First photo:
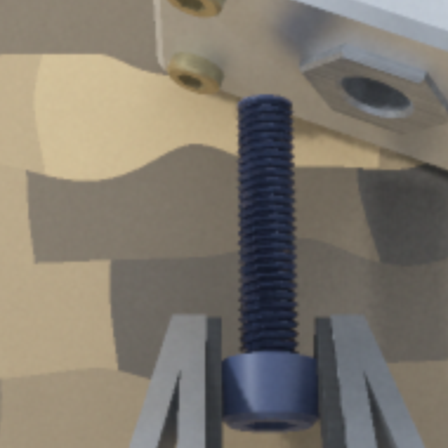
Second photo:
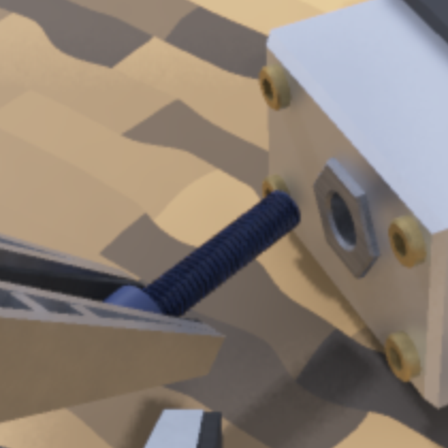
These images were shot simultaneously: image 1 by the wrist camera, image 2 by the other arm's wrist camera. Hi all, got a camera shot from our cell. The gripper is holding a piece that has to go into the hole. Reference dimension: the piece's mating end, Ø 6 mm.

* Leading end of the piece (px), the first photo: (264, 103)
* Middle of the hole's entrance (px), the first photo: (374, 97)
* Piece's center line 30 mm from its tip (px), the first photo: (269, 397)
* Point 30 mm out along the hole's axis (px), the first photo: (275, 377)
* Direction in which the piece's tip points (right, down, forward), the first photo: [0.00, -0.90, 0.44]
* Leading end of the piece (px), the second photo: (286, 207)
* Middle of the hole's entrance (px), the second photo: (340, 220)
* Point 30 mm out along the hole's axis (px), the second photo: (127, 296)
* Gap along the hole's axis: 3 mm
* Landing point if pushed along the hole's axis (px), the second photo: (303, 201)
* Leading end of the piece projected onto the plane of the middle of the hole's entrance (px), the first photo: (273, 82)

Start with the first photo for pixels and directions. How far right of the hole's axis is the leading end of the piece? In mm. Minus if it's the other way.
-10

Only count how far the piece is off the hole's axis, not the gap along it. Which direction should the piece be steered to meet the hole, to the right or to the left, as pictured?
It should be steered to the right.

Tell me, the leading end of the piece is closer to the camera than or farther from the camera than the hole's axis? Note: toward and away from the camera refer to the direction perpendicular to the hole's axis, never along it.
Farther

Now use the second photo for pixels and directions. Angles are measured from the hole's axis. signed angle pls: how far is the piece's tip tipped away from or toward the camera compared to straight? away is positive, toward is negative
+14°

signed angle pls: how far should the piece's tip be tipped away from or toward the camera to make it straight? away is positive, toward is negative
-14°
